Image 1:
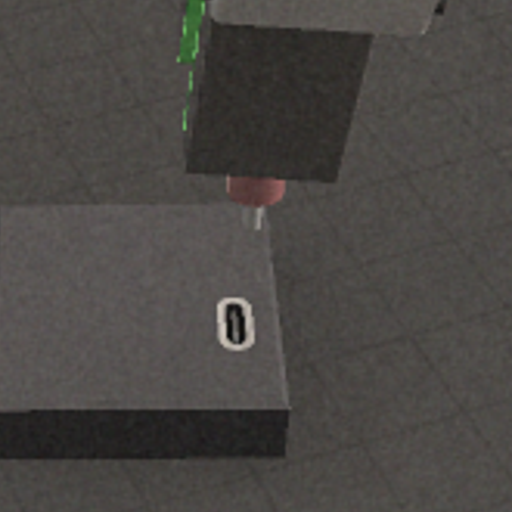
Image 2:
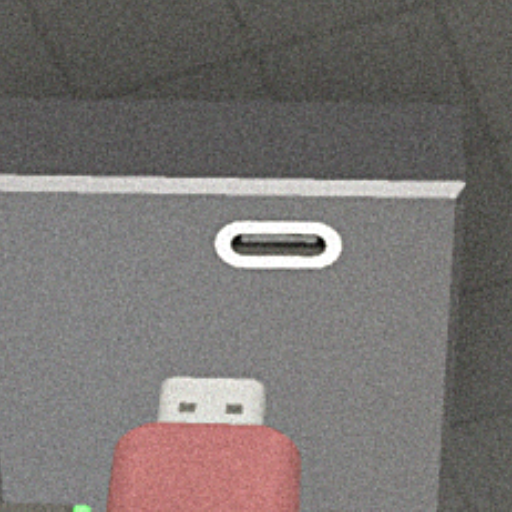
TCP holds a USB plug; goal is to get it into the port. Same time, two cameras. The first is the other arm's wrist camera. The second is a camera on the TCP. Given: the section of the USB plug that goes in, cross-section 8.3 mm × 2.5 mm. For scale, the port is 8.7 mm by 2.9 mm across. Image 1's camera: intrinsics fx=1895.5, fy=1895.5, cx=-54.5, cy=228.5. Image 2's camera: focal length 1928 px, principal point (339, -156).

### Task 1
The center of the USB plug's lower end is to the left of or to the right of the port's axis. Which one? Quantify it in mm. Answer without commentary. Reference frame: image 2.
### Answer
4.7 mm left
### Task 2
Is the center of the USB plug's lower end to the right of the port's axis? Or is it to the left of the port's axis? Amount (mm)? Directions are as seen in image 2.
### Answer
4.7 mm left
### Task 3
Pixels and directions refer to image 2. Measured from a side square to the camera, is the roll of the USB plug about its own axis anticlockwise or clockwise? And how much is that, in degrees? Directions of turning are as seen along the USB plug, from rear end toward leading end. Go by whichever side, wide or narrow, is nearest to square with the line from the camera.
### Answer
3 deg anticlockwise
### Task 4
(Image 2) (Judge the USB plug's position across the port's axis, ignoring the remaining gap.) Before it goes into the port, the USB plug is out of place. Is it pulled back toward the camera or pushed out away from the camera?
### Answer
Pulled back
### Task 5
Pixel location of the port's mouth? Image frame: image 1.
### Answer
(235, 323)
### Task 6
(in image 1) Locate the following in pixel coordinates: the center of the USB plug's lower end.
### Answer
(250, 212)
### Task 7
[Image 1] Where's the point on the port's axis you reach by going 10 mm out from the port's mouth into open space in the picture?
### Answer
(238, 275)
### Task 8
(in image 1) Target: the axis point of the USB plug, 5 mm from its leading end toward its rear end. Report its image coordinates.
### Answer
(252, 186)
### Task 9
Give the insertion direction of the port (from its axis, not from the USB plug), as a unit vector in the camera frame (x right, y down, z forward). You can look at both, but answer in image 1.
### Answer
[0.05, 0.73, 0.68]
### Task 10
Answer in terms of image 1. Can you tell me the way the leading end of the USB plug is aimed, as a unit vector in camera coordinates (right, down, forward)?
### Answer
[0.05, 0.73, 0.68]
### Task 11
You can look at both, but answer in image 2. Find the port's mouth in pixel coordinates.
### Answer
(278, 244)
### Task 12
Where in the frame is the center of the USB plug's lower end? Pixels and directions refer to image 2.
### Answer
(213, 387)
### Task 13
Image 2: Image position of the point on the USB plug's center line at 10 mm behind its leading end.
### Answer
(205, 488)
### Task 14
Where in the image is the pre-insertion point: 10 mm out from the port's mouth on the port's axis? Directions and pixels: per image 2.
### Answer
(274, 327)
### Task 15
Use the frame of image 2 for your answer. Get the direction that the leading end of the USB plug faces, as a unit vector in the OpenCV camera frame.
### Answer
[0.01, -0.51, 0.86]
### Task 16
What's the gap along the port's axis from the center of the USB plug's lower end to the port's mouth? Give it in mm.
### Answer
18.2 mm
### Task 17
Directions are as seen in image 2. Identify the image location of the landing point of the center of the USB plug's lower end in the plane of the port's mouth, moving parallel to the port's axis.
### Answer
(226, 230)
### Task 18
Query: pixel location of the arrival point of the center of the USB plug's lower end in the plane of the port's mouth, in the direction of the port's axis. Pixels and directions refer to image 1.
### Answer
(243, 301)
